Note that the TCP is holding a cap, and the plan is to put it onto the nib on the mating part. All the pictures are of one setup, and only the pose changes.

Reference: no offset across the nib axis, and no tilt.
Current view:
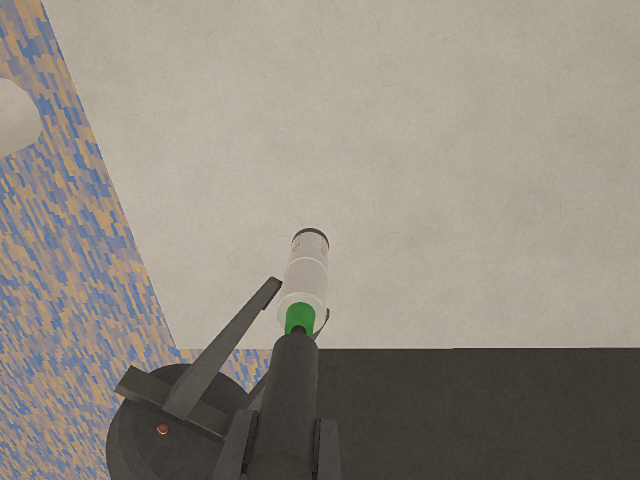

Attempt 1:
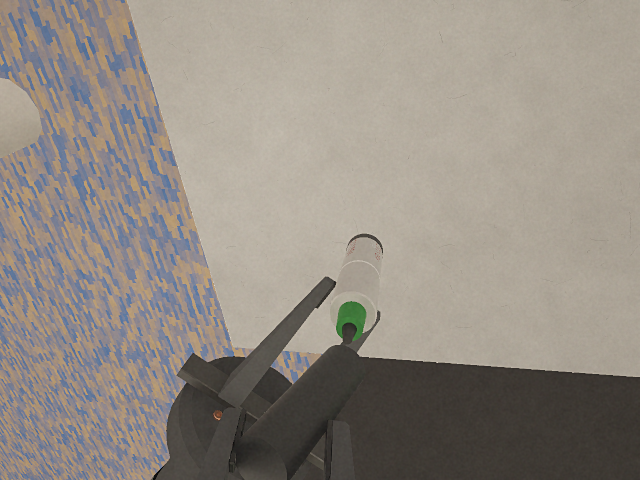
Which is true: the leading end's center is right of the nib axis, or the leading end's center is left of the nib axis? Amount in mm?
0.6 mm right
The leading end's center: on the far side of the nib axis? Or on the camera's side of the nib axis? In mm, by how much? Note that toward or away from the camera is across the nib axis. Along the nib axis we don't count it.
0.5 mm to the far side
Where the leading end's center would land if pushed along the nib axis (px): (348, 341)
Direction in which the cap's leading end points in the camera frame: [0.45, -0.22, 0.87]

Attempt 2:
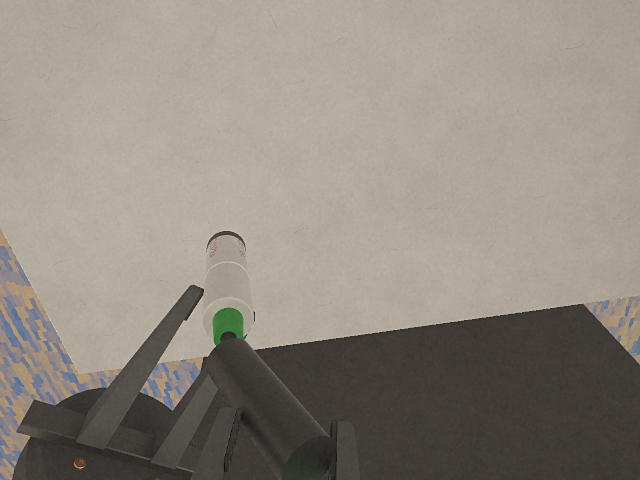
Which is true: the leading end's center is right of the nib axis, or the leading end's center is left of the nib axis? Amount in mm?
0.1 mm left
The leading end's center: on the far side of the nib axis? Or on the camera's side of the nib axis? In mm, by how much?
1.5 mm to the camera's side
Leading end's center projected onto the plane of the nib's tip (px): (228, 347)
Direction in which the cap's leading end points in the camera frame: [-0.57, -0.30, 0.77]
